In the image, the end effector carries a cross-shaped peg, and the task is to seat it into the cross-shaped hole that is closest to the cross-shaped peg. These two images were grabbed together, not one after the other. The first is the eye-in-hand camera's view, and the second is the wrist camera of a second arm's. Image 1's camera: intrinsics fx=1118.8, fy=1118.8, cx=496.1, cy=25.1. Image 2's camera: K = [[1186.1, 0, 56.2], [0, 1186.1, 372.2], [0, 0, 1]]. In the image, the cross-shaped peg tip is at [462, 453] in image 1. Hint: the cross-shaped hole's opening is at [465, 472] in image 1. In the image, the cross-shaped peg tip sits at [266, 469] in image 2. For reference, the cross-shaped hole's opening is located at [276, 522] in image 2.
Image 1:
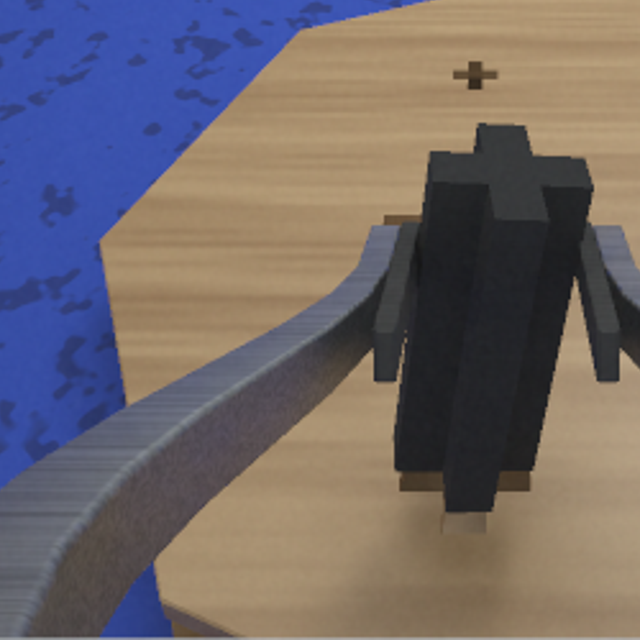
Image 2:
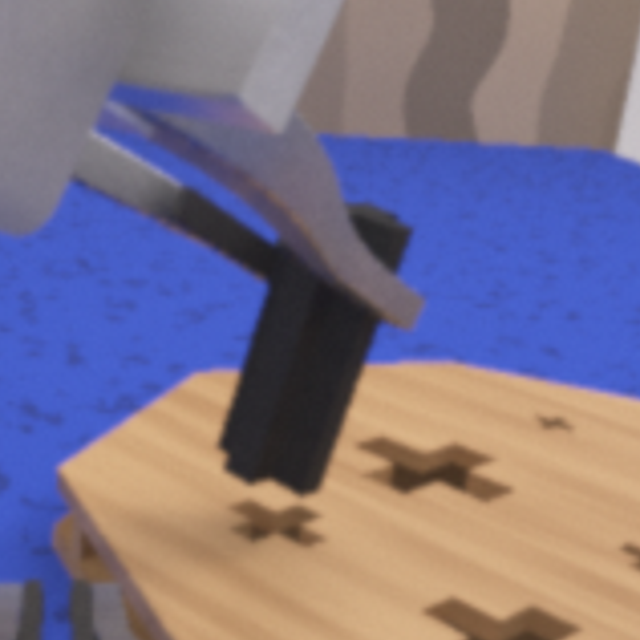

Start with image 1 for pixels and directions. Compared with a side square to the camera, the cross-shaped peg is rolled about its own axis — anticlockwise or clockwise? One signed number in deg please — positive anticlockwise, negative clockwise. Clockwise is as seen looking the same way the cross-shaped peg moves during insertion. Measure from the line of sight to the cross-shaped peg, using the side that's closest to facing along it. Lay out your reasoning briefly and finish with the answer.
Across its lower end, its midline runs from [394, 453] to [530, 453]
Square to the camera, that would run from [395, 441] to [530, 465]
So it's rolled about 13° anticlockwise
=> 13

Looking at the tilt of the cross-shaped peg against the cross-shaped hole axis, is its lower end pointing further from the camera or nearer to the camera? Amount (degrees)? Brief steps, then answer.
Lower end at [462, 453]
50 mm back along its center line: [510, 175]
If it were straight, that would be at [455, 206]
The difference has a component of 34.1 px further from the camera
At about 5.72 px/mm, that's 34.1 / 5.72 = 6.0 mm
Its tail end leans asin(6.0 / 50) = 7° that way, so its lower end points nearer to the camera
=> Nearer, 7°

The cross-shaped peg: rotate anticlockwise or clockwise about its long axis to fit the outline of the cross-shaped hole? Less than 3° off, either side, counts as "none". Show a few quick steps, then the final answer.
Across its lower end, its midline runs from [394, 453] to [530, 453]
Matched to the cross-shaped hole, that would run from [394, 447] to [530, 459]
So it's rolled about 6° anticlockwise
=> Clockwise

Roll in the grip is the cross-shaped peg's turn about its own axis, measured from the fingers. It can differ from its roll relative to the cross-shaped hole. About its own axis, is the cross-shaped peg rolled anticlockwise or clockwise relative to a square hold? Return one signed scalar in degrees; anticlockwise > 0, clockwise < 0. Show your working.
Across its lower end, its midline runs from [394, 453] to [530, 453]
Square in the fingers, that would run from [394, 447] to [530, 459]
So it's rolled about 7° anticlockwise
=> 7

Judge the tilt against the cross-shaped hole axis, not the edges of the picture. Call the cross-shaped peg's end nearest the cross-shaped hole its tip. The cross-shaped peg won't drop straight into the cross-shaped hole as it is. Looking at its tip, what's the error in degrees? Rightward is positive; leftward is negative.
-8°

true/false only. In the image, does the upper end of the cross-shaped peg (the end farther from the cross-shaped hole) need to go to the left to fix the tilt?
true

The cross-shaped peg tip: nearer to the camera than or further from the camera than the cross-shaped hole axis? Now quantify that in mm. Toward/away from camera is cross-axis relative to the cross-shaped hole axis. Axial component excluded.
Nearer, 4.8 mm

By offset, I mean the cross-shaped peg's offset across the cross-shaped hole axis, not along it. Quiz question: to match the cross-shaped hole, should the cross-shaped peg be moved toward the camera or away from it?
Away from it

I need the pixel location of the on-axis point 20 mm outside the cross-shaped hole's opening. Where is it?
[463, 392]

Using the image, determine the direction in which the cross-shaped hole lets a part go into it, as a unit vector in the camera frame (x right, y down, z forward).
[0.00, 0.81, 0.58]

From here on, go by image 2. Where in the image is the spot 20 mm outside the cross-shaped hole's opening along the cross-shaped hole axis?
[289, 426]

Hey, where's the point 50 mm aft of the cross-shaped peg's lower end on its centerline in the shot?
[353, 214]

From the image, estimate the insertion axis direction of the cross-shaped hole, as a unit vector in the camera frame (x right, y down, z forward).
[-0.06, 0.94, 0.33]

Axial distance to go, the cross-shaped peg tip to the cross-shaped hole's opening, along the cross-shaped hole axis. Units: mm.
12.2 mm

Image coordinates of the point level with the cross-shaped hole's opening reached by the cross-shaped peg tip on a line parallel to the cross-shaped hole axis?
[259, 528]

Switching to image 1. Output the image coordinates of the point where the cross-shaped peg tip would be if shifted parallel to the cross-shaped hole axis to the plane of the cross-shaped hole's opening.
[464, 500]

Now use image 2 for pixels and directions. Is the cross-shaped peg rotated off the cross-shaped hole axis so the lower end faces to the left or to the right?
Left

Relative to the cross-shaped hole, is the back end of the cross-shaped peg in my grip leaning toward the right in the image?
Yes

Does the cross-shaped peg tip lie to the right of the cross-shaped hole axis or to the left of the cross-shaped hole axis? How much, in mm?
Left, 3.1 mm
